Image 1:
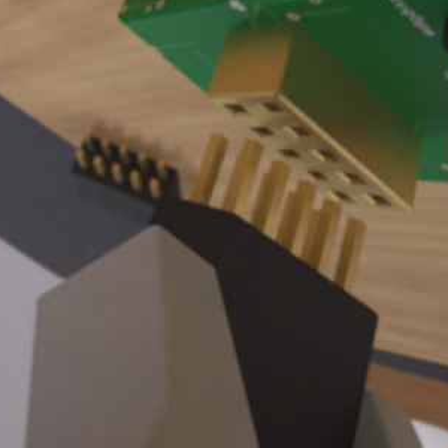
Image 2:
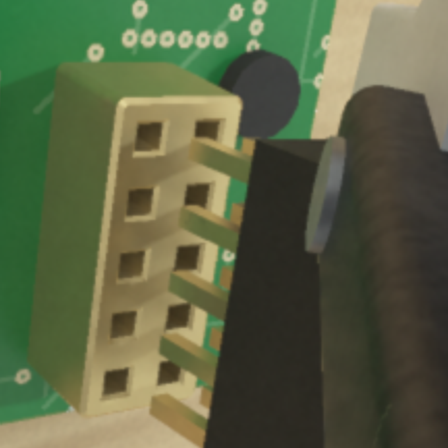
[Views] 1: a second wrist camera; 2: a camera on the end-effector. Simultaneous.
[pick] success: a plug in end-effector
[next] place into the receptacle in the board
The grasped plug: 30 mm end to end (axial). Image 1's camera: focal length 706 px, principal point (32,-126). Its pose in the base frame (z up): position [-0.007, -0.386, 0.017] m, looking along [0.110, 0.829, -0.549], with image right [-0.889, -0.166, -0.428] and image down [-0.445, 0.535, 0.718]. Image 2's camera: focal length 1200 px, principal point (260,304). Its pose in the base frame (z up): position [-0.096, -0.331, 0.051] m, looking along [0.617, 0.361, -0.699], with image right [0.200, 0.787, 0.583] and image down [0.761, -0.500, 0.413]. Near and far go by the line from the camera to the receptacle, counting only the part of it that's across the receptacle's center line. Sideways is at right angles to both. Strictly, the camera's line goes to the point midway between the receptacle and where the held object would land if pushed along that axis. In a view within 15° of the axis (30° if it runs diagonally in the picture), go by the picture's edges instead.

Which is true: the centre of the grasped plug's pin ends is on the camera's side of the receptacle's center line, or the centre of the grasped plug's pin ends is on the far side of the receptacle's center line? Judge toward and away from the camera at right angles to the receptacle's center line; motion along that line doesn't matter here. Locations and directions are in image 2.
far side
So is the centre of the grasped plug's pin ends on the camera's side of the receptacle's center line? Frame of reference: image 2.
no
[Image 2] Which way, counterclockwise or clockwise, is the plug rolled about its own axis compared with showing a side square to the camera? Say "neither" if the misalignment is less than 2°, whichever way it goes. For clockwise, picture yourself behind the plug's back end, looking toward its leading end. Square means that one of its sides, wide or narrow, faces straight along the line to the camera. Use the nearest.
counterclockwise
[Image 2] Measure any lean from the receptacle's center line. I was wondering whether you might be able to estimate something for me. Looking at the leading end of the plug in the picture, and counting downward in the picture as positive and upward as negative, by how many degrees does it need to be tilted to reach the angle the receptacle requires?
-6°
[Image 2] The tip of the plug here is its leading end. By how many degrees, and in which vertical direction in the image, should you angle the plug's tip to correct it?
6° up
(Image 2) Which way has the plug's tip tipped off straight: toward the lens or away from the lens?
Toward the lens, by 2°.
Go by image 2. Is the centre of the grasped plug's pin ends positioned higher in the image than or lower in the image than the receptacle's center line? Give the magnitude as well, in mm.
1.0 mm higher
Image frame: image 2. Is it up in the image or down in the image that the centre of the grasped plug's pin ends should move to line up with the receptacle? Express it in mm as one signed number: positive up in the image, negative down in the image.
-1.0
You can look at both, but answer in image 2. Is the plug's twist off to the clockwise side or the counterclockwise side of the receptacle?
clockwise
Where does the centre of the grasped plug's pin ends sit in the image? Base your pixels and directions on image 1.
(290,179)
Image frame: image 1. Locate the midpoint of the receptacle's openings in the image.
(308,155)
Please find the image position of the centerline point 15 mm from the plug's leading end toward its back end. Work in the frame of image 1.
(253,311)
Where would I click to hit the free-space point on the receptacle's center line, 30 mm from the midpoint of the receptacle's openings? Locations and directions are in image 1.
(242,443)
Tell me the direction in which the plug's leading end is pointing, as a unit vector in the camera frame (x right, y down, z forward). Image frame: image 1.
[0.43, -0.78, 0.46]
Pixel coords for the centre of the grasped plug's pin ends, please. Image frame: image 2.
(202,277)
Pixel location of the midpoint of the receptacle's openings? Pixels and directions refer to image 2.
(161,263)
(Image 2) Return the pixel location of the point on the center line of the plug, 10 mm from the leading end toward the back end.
(292,324)
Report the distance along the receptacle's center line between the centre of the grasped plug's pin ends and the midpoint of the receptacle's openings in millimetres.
3.1 mm
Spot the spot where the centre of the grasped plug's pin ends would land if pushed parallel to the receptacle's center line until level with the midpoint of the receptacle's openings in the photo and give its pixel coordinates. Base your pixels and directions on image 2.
(180,261)
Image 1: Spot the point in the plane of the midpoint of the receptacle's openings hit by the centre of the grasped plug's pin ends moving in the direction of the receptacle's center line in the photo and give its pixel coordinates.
(295,155)
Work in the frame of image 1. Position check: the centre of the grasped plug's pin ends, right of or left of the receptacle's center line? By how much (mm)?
1.4 mm left
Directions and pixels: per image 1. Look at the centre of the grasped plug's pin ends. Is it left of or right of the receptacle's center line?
left
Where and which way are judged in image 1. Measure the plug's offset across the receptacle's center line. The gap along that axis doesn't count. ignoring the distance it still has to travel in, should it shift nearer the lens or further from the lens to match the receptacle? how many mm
nearer the lens, 1.1 mm
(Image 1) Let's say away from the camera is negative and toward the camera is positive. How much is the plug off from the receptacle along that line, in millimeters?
-1.1 mm
